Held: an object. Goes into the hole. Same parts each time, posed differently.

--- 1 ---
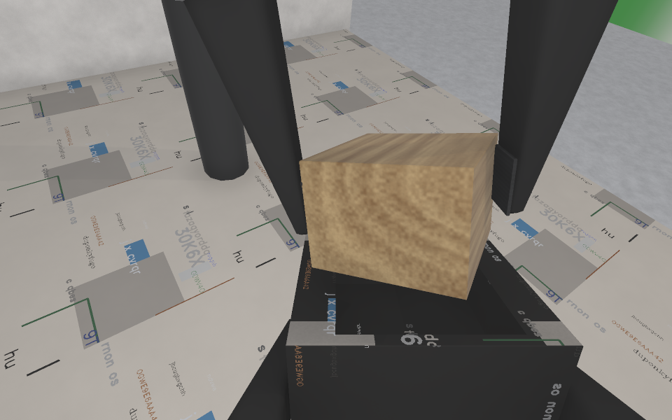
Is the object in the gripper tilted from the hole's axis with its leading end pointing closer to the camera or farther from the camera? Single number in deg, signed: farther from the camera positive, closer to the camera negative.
-1
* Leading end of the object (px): (406, 247)
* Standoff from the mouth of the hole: 13.1 mm

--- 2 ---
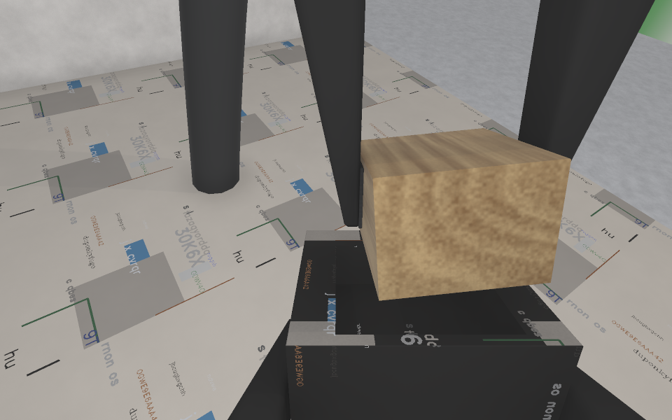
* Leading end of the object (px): (437, 251)
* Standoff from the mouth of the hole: 13.3 mm

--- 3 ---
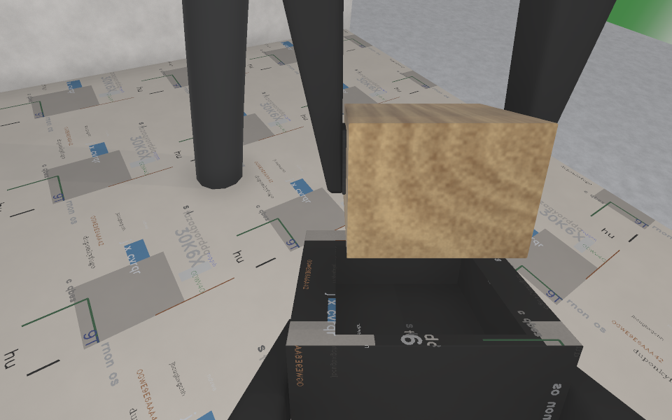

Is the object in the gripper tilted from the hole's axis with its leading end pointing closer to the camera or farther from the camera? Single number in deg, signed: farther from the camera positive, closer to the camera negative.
0
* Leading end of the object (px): (417, 222)
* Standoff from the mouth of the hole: 24.7 mm

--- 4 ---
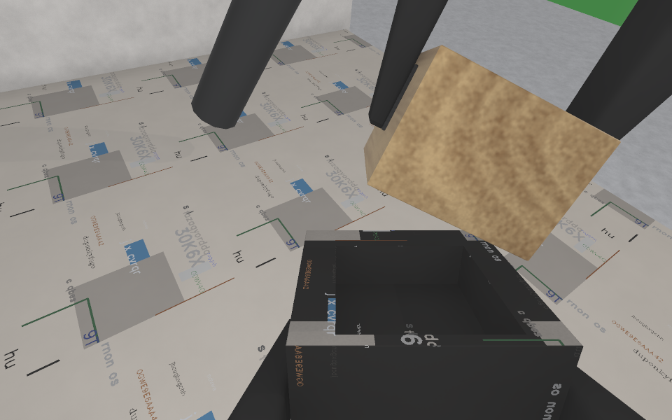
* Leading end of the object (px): (431, 195)
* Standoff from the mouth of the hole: 34.6 mm

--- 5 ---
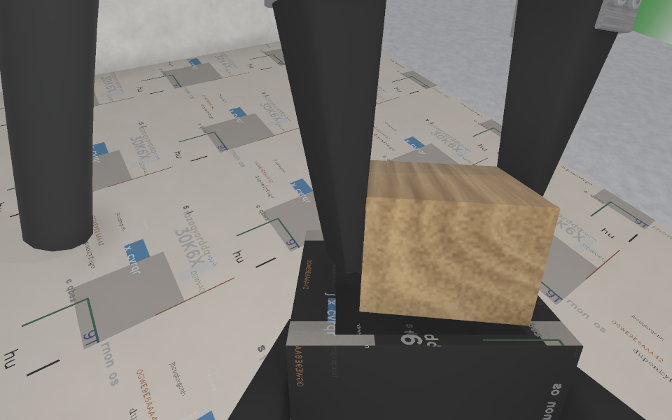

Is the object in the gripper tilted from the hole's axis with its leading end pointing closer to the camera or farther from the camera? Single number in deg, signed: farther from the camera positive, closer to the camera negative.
-3
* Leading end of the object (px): (430, 276)
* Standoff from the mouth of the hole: 2.2 mm

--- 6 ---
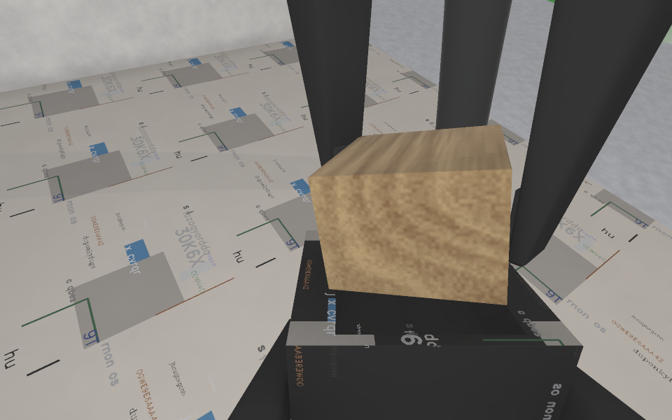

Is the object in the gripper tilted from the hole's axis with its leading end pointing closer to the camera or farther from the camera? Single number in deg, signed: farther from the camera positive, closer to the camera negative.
2
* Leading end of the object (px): (421, 252)
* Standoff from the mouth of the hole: 14.3 mm

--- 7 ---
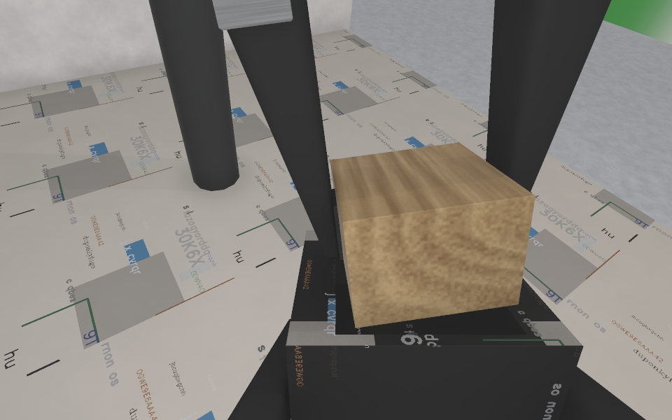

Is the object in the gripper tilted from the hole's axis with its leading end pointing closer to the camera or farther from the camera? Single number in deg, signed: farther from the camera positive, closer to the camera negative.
6
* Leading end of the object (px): (414, 268)
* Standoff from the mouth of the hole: 5.3 mm

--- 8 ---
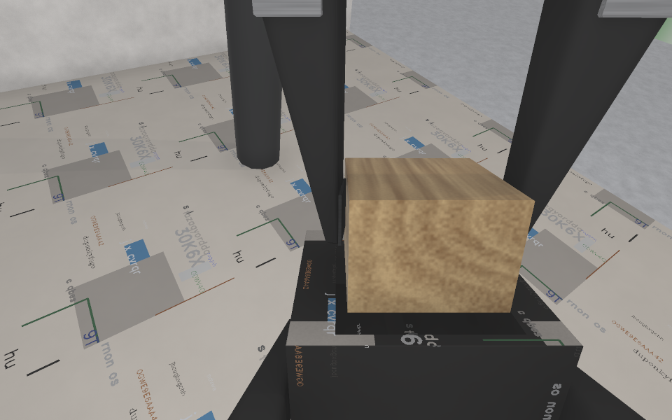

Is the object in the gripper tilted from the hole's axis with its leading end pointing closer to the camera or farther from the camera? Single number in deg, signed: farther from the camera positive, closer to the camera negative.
0
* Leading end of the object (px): (412, 270)
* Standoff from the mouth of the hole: 2.8 mm
